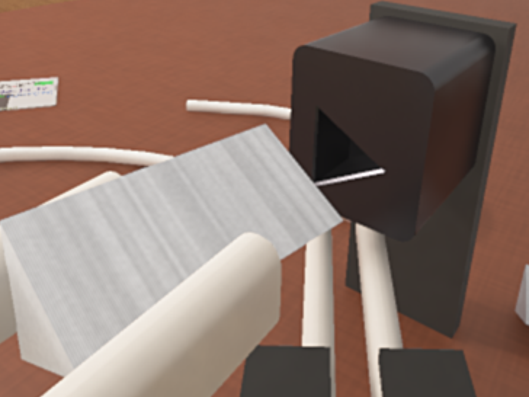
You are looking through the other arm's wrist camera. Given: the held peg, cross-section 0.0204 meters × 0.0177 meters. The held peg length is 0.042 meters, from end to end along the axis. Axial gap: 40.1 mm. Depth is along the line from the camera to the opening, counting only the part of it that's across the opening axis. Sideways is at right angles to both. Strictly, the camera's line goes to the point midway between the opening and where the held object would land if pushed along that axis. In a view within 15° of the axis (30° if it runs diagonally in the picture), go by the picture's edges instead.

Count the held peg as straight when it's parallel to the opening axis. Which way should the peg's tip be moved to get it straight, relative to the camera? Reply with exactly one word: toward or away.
away
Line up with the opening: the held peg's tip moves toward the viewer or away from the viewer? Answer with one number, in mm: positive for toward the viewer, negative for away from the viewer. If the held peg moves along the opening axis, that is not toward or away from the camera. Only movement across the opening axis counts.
-19.8
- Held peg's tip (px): (288, 190)
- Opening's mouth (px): (335, 154)
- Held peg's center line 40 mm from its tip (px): (46, 312)
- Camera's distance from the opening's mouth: 13.5 cm
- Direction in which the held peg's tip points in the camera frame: [0.68, -0.22, 0.70]
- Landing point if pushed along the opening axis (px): (393, 117)
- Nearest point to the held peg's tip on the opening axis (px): (225, 230)
